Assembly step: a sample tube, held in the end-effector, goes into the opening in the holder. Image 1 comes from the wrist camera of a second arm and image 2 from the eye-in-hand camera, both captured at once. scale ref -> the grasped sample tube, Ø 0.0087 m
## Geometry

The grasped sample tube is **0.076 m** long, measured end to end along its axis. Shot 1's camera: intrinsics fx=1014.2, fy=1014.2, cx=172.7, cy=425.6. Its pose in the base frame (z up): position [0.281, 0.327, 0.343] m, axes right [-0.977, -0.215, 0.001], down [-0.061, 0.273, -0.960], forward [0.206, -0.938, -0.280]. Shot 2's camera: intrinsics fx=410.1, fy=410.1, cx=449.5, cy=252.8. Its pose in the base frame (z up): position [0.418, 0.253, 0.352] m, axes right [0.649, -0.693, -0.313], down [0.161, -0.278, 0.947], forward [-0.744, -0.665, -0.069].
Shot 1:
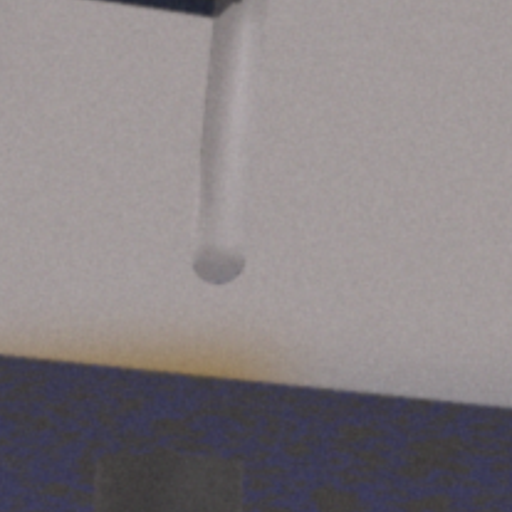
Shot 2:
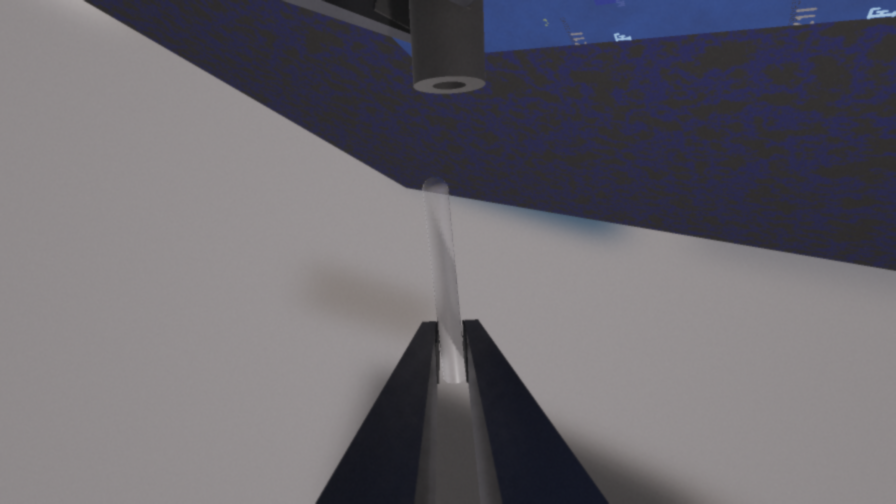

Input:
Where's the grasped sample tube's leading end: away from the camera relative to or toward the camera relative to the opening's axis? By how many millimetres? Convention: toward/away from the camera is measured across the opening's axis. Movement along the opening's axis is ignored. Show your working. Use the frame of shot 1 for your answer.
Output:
Shot 1: leading end at (215, 281), opening at (170, 462)
Shot 2: leading end at (434, 177), opening at (449, 85)
Let g be the gap along the axis, d the offset away from shot 1's camera, and s the offset to the right in shot 1
s ≈ 6.3 mm
In shot 1 it looks 28.3 mm out along the axis: 0.99 g - 0.11 d = 28.3
In shot 2 it looks -6.3 mm across the axis (right is positive): 0.86 d - 0.51 s = -6.3
Solving: g = 28.2 mm, d = -3.6 mm
Answer: Toward, 3.6 mm

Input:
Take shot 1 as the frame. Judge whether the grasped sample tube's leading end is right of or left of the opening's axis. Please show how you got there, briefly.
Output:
Leading end at (215, 281), opening at (170, 462)
Gap along the axis ≈ 28.0 mm
Pushed straight in, it lands at (211, 460)
Its miss has a component of 40.9 px right
Scale that way ≈ 6.55 px/mm
Offset = 40.9 / 6.55 = 6.2 mm
Answer: Right

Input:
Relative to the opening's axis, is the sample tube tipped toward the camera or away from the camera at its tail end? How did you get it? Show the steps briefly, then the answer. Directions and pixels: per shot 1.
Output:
Leading end at (215, 281)
30 mm back along its center line: (231, 109)
If it were straight, that would be at (220, 99)
The difference has a component of 8.4 px away from the camera
At about 2.88 px/mm, that's 8.4 / 2.88 = 2.9 mm
Its tail end leans asin(2.9 / 30) = 6° that way, so its leading end points toward the camera
Answer: Away

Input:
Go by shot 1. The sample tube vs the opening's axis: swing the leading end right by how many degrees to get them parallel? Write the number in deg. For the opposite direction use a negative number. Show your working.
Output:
Leading end at (215, 281)
30 mm back along its center line: (231, 109)
If it were straight, that would be at (220, 99)
The difference has a component of 11.6 px right
At about 6.22 px/mm, that's 11.6 / 6.22 = 1.9 mm
Its tail end leans asin(1.9 / 30) = 4° that way, so its leading end points left
Answer: 4

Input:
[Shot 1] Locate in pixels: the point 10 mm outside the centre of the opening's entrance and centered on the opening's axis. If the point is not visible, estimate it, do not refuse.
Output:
(172, 398)

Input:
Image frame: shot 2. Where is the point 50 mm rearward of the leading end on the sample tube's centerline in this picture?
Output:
(448, 313)

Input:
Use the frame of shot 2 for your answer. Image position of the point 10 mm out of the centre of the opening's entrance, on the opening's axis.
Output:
(450, 118)

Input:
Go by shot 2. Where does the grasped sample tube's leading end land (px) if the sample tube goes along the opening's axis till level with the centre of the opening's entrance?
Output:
(429, 89)

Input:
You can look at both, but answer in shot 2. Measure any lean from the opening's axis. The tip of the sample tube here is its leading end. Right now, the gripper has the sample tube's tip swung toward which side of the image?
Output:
Left

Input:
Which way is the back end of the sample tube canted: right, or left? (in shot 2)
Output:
It's canted right.
